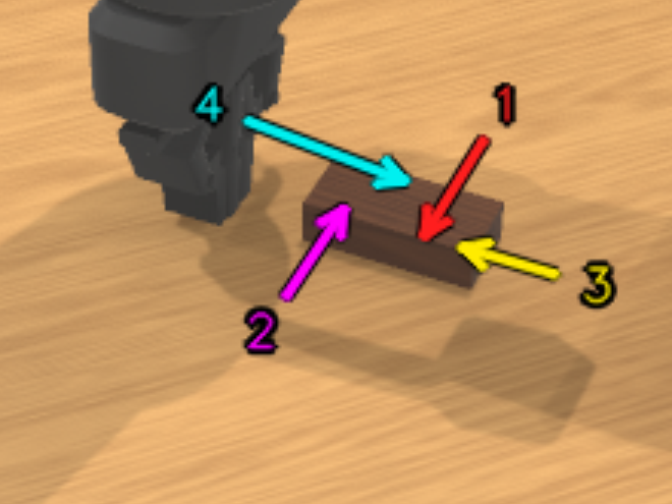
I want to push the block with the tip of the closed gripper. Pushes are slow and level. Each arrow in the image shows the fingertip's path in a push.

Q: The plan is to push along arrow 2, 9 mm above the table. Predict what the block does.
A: It slides, and turns clockwise by about 40° (seen from above).
